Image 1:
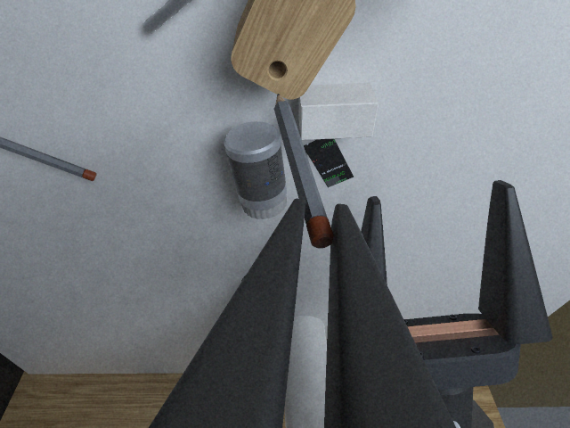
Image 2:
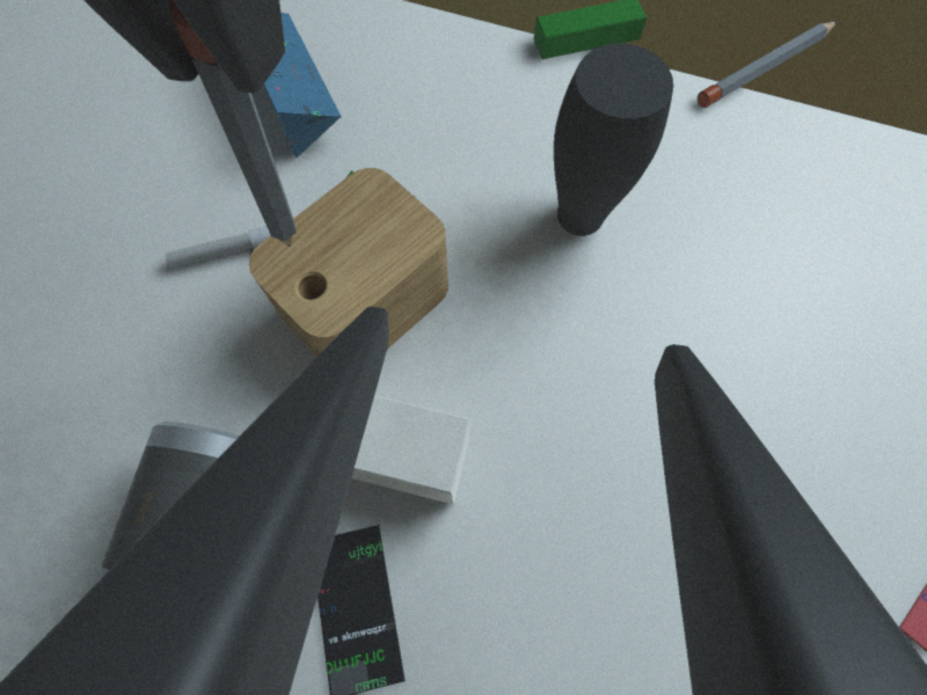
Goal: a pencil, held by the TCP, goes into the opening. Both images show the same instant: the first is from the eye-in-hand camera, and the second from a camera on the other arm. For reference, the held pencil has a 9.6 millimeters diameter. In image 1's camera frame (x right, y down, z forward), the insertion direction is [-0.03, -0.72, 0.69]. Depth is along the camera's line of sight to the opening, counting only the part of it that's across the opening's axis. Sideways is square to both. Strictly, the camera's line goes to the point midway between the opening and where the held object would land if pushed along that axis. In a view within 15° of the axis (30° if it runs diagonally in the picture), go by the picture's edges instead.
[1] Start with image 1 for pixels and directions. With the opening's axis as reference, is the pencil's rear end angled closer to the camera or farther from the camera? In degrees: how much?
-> Farther, 5°

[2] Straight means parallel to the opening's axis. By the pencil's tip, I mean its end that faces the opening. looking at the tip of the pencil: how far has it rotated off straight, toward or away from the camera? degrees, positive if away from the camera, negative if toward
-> -5°

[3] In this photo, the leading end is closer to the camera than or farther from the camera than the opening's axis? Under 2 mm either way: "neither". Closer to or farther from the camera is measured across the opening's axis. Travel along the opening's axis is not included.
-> neither

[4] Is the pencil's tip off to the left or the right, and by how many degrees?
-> The left, 9°

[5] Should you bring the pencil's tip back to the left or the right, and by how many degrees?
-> The right, 9°
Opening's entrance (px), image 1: (277, 70)
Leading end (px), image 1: (278, 94)
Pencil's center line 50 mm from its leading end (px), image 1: (294, 148)
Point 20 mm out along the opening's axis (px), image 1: (277, 84)
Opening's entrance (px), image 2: (311, 286)
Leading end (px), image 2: (289, 245)
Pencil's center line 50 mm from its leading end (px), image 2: (260, 171)
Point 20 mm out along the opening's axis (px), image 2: (298, 261)
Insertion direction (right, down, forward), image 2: [0.00, 0.36, 0.93]
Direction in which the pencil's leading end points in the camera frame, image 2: [-0.12, 0.25, 0.96]
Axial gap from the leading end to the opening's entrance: 32.2 mm
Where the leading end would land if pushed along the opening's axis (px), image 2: (311, 286)
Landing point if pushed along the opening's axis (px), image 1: (277, 70)
